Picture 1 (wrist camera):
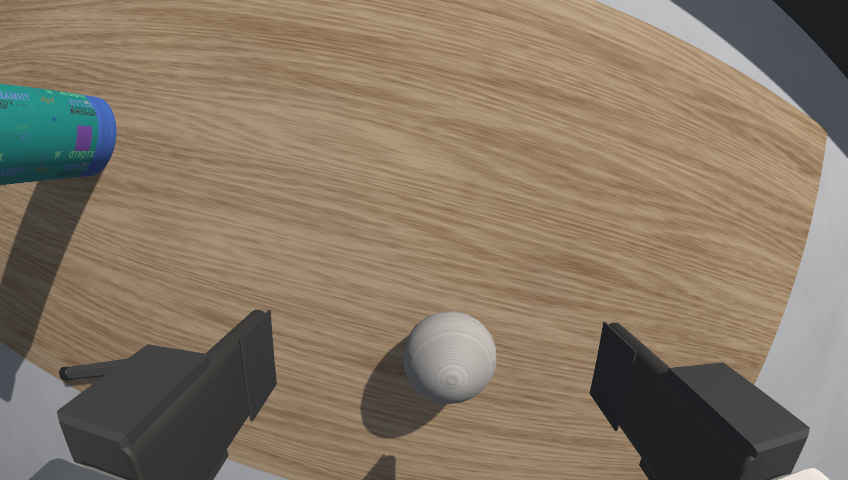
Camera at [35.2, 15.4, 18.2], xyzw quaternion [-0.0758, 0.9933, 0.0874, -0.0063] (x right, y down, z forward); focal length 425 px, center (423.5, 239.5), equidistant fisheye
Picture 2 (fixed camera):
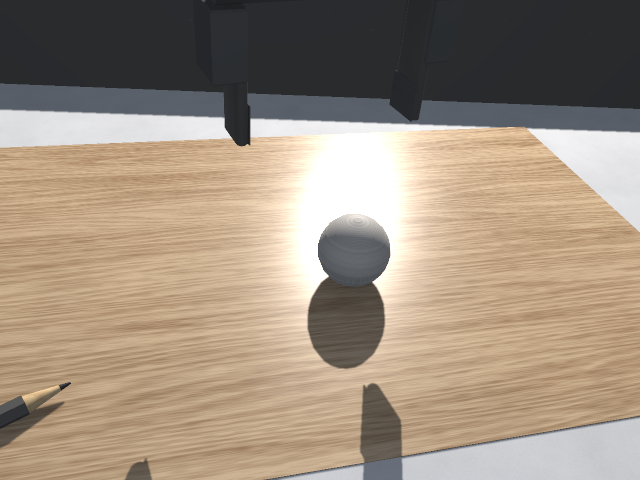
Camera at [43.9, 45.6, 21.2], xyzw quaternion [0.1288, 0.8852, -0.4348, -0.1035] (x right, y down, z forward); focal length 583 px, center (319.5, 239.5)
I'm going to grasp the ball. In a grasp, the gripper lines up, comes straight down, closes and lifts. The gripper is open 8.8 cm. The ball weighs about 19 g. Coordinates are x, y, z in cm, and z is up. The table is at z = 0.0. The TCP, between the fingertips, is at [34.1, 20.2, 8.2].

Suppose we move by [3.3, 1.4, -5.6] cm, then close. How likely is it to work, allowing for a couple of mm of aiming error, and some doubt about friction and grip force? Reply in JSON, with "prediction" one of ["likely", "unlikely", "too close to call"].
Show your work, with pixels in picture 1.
Open fingertips: [242, 308] and [456, 321]
Their height above the table: 2.6 cm
Way in: a finger hits the ball at [456, 358].
Answer: {"prediction": "unlikely"}

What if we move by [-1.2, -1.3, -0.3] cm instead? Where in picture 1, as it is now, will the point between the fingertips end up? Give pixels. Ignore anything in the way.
[492, 316]

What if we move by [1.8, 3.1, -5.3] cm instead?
[377, 364]

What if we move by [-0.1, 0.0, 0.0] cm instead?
[442, 360]

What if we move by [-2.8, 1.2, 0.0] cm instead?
[528, 407]
